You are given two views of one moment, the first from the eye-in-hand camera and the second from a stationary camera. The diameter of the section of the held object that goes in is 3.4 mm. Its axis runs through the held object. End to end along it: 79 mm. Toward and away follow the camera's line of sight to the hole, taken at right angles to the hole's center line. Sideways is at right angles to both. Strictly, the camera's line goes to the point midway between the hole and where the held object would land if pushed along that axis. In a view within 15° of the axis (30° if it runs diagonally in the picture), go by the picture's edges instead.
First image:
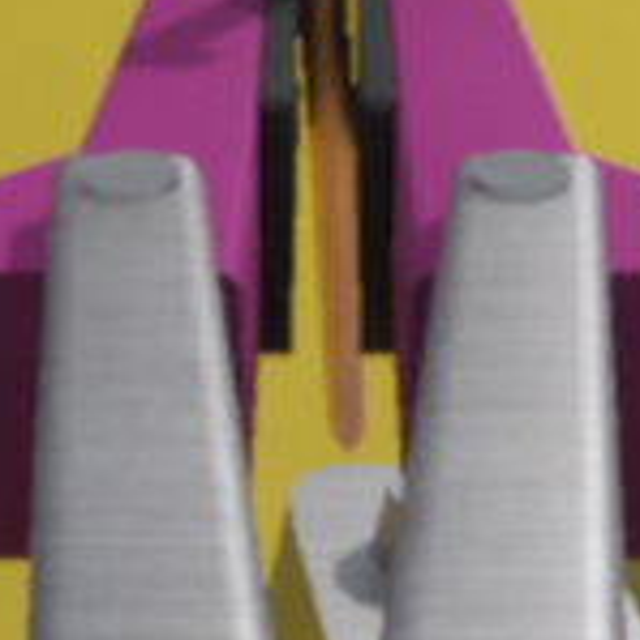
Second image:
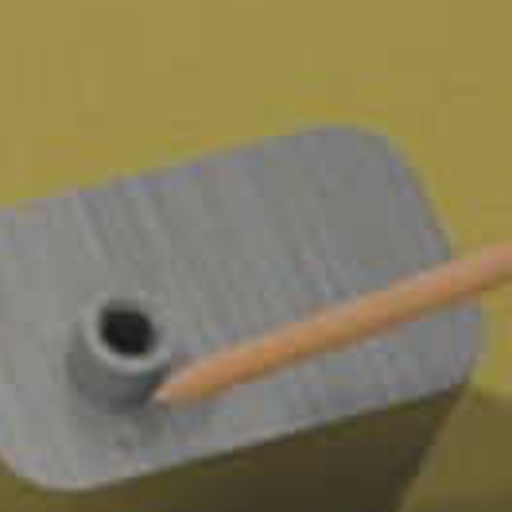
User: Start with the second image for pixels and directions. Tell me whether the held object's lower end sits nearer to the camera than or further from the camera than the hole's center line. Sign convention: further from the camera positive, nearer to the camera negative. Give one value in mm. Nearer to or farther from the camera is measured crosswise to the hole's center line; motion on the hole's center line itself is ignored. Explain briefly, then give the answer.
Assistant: The second image: tip at (155, 398), hole at (130, 328)
The first image: tip at (349, 452), hole at (438, 488)
Let g be the gap along the axis, d the offset away from the second image's camera, and s the offset to the right in the second image
s ≈ 4.5 mm
In the second image it looks -5.2 mm out along the axis: 0.51 g + 0.86 d - 0.01 s = -5.2
In the first image it looks 1.1 mm out along the axis: 0.84 g - 0.18 d - 0.52 s = 1.1
Solving: g = 2.5 mm, d = -7.5 mm
=> -7.5
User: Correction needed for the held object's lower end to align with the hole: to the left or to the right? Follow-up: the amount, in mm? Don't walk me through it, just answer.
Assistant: 4.5 mm left
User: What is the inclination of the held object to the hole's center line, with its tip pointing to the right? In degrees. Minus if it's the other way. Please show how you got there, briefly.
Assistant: Tip at (155, 398)
30 mm back along its center line: (387, 309)
If it were straight, that would be at (222, 238)
The difference has a component of 182.0 px to the right
At about 11.81 px/mm, that's 182.0 / 11.81 = 15.4 mm
Its upper end leans asin(15.4 / 30) = 31° that way, so its tip points to the left
=> -31
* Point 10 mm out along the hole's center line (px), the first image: (462, 397)
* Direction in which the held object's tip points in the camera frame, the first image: [0.04, 0.62, 0.78]
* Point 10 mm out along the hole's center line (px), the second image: (150, 276)
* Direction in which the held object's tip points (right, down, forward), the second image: [-0.54, 0.29, 0.79]
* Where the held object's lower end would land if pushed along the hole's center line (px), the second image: (150, 410)
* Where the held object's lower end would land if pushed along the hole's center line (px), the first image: (343, 474)
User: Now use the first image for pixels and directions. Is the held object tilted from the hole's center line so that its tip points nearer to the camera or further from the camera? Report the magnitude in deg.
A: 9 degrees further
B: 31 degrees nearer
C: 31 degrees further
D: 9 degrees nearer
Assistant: C
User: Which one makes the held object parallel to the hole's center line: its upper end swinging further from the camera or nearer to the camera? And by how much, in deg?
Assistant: 31 degrees further
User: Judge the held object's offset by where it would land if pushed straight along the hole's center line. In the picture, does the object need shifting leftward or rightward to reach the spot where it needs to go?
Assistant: It needs shifting rightward.
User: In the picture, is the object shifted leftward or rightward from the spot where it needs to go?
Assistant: It's shifted leftward.
